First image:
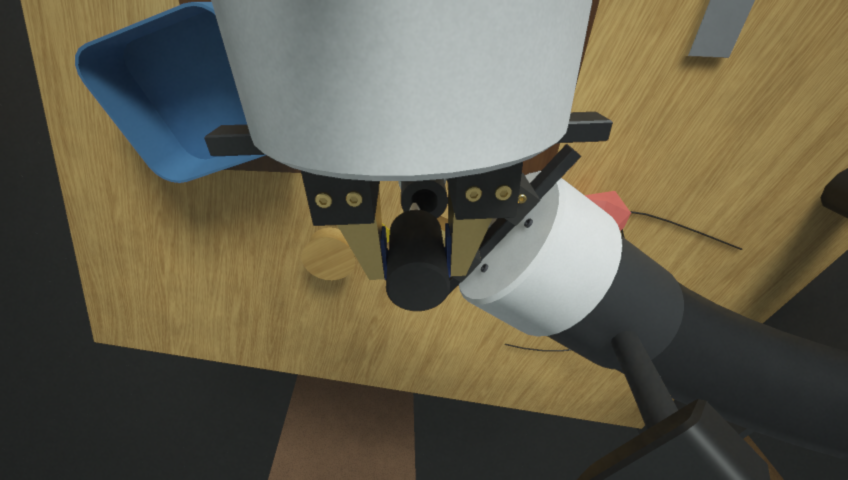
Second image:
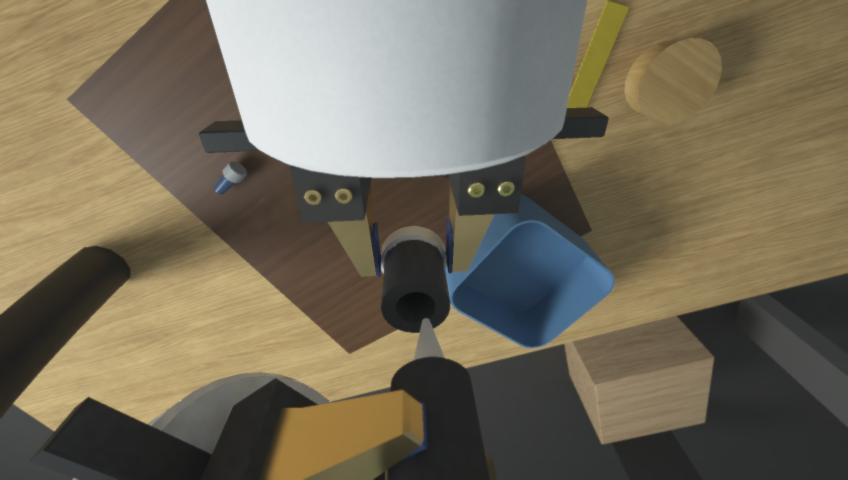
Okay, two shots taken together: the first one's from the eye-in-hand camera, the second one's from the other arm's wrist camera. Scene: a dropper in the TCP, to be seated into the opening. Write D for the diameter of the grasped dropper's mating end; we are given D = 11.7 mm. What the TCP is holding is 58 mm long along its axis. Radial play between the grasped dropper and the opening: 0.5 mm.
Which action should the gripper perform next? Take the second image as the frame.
Move the dropper 2.9 mm to the left and 3.6 mm nearer to the camera. Then guide it straight in.
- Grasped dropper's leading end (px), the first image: (414, 205)
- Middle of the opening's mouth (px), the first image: (424, 201)
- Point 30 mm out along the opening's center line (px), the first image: (427, 237)
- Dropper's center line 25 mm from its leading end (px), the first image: (415, 234)
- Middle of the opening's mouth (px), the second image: (415, 307)
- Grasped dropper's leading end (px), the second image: (426, 321)
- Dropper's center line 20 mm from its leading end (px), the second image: (430, 374)
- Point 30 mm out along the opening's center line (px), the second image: (419, 391)
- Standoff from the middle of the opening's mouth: 2.4 mm
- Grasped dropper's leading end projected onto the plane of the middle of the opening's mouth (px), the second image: (425, 315)
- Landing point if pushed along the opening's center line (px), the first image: (414, 202)
